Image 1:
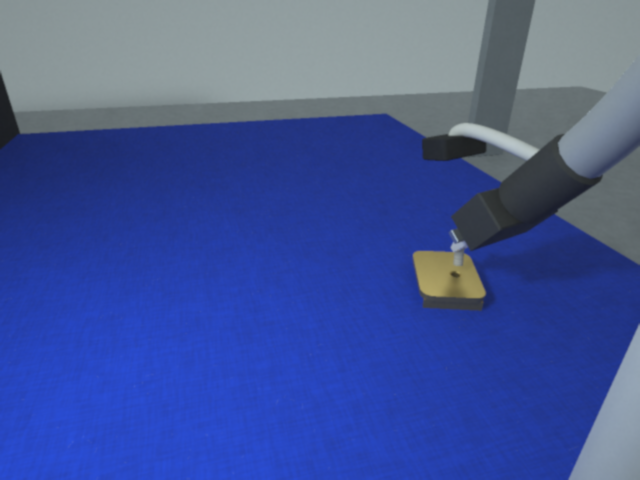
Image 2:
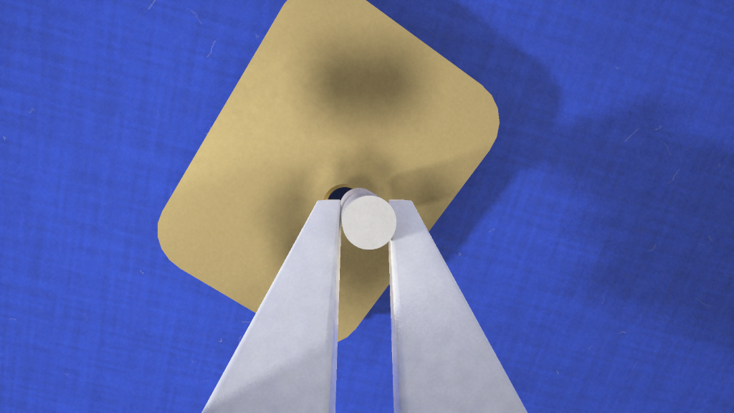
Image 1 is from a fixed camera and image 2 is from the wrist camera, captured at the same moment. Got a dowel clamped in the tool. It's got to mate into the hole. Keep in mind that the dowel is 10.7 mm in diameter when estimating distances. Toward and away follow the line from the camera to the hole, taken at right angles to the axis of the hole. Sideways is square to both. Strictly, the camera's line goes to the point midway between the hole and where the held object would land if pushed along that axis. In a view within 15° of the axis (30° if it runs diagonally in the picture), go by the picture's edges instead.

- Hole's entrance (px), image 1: (455, 274)
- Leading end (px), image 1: (458, 264)
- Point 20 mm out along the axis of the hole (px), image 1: (458, 259)
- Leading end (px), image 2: (359, 207)
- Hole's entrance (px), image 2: (344, 205)
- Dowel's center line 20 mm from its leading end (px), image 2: (363, 214)
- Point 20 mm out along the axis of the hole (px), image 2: (341, 225)
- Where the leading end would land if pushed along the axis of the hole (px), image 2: (359, 197)
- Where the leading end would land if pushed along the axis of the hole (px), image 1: (456, 272)

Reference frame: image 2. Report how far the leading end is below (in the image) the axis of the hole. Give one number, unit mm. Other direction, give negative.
-2.4

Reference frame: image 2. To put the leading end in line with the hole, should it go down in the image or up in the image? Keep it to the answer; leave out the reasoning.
Down

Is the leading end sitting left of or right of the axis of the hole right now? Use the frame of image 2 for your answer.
Right

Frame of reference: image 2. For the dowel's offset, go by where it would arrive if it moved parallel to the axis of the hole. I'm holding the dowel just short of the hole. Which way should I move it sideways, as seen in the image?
Left.

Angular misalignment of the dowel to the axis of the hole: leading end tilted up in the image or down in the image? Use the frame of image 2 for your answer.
Down

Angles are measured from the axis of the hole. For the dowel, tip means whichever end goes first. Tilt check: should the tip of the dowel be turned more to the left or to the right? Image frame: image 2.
right

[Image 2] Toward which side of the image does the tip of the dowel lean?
Left

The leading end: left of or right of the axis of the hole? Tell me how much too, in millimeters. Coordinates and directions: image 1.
0.9 mm right
